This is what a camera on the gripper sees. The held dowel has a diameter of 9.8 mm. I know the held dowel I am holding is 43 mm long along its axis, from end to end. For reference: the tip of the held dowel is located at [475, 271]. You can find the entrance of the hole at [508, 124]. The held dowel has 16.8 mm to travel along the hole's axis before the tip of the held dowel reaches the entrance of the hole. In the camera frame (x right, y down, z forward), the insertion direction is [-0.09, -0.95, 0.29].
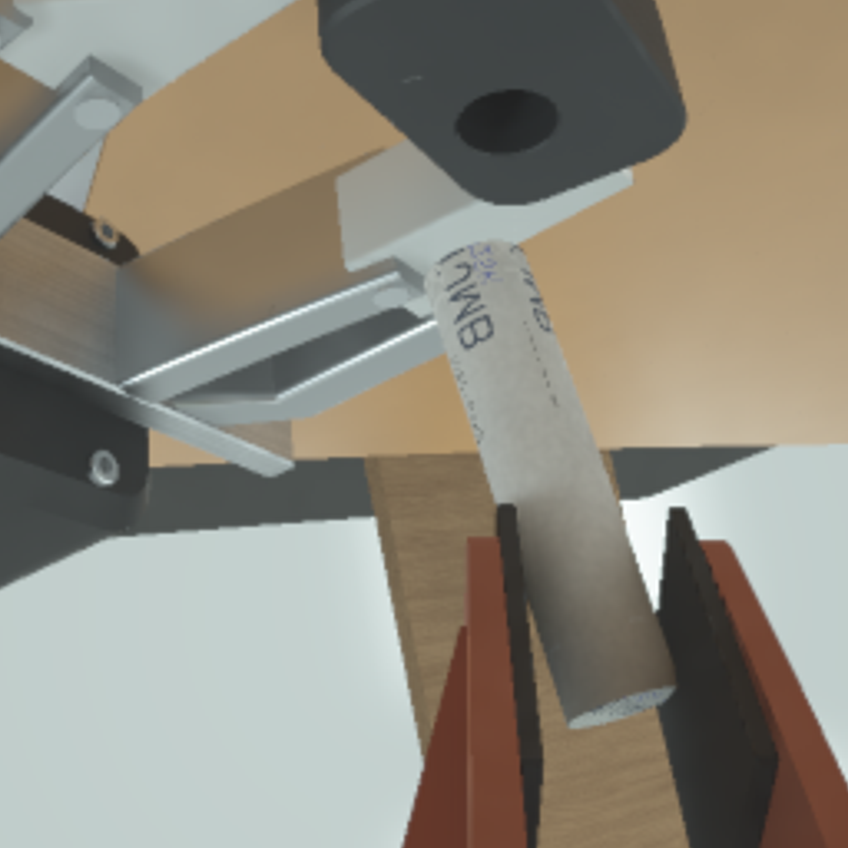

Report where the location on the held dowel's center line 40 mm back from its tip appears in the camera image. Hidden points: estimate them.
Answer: [614, 678]
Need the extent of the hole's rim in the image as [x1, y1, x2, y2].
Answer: [457, 91, 558, 156]
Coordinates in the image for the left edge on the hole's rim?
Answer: [457, 131]
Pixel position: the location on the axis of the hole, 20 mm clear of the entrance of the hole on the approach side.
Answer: [534, 291]
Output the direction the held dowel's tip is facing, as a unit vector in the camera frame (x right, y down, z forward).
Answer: [-0.27, -0.92, 0.28]
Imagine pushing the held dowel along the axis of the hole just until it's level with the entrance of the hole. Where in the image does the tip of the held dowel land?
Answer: [457, 134]
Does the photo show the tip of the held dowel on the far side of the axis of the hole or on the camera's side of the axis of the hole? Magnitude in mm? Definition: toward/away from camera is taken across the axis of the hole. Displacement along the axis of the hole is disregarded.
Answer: Far side, 0.3 mm
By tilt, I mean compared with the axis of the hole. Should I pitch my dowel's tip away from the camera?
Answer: Yes.
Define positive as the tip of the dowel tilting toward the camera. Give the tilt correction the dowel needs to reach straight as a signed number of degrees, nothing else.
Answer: -2
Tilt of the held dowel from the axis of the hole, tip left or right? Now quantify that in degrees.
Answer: Left, 11°
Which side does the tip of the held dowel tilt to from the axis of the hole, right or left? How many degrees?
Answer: Left, 11°
